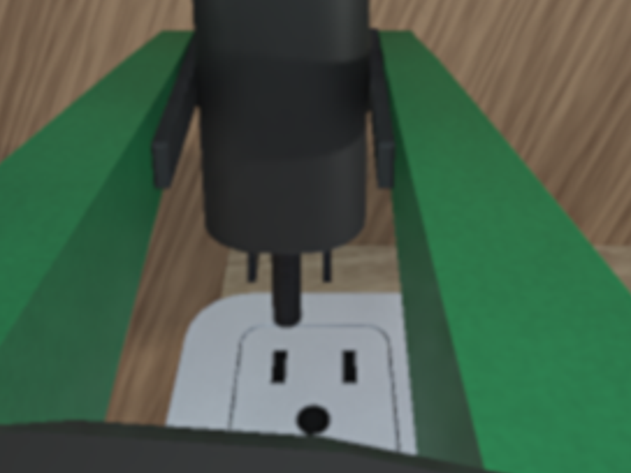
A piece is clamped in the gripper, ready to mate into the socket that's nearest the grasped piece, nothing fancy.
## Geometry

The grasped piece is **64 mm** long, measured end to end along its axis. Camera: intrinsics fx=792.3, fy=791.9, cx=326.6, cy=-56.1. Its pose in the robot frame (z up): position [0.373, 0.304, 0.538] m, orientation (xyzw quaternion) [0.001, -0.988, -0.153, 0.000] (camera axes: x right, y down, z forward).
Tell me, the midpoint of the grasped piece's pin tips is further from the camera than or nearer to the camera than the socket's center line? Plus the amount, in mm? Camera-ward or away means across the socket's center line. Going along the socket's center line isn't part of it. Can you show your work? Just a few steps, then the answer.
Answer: Tip at (288, 293), socket at (313, 390)
Gap along the axis ≈ 20.8 mm
Pushed straight in, it lands at (290, 390)
Its miss has a component of 0.8 px further from the camera
Scale that way ≈ 4.78 px/mm
Offset = 0.8 / 4.78 = 0.2 mm
So: 0.2 mm further

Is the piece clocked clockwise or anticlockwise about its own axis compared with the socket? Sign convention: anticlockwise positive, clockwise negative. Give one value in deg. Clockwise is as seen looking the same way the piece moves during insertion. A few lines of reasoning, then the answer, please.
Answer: Across its tip, its midline runs from (246, 293) to (331, 293)
Matched to the socket, that would run from (246, 293) to (331, 293)
So it's rolled about 0°
So: 0

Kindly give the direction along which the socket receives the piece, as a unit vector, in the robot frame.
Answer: [0.00, 1.00, 0.00]

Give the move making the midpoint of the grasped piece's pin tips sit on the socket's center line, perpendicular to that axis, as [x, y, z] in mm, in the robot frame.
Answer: [-4.1, 0.0, 0.0]

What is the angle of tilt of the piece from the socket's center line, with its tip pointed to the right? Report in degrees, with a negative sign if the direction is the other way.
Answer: 0

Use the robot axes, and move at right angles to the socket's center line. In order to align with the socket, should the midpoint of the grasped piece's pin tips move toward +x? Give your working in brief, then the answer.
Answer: Move to the right ≈ 4.1 mm, along [-1.00, 0.00, -0.04]
Move further from the camera ≈ -0.2 mm, along [0.04, 0.00, -1.00]
x: 4.1 × -1.0 + -0.2 × 0.04 = -4.1 mm
So: No

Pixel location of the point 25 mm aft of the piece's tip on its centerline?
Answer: (286, 163)
